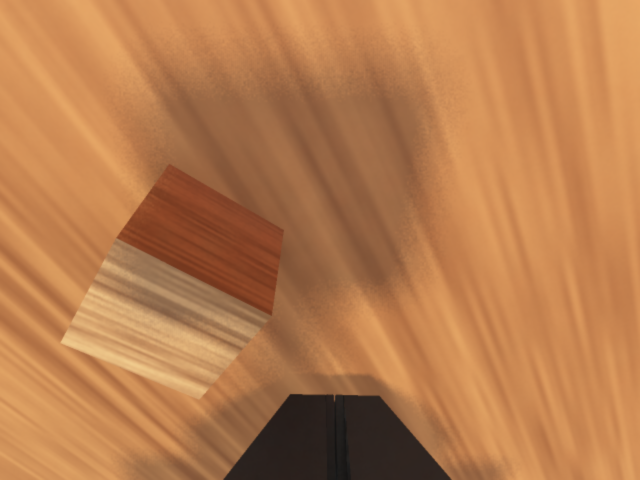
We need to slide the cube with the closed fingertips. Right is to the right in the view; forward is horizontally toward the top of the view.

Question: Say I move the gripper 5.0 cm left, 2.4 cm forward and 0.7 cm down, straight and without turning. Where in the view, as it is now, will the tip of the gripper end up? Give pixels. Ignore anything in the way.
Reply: (80, 294)

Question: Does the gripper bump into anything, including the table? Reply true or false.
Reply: true

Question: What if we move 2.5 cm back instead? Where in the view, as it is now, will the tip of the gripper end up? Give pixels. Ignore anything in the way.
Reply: (332, 467)
